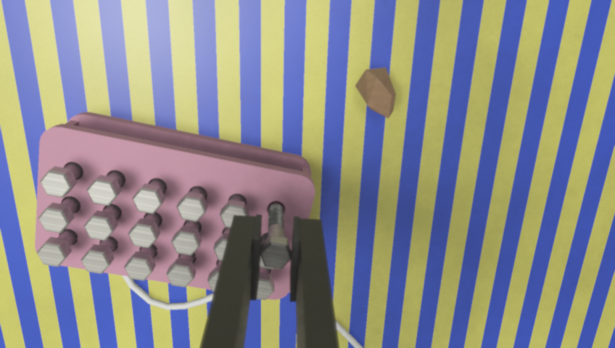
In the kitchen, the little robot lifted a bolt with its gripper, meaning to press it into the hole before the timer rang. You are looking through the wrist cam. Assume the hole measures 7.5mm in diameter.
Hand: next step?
It's lined up and straight, so push it straight in.
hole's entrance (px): (276, 209)
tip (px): (276, 210)
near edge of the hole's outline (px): (276, 200)
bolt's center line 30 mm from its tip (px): (275, 246)
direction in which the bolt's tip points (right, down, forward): [-0.06, -0.33, 0.94]
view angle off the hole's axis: 24°
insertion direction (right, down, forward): [-0.06, -0.33, 0.94]
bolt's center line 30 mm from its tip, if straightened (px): (275, 246)
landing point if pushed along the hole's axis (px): (276, 208)
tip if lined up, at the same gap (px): (276, 210)
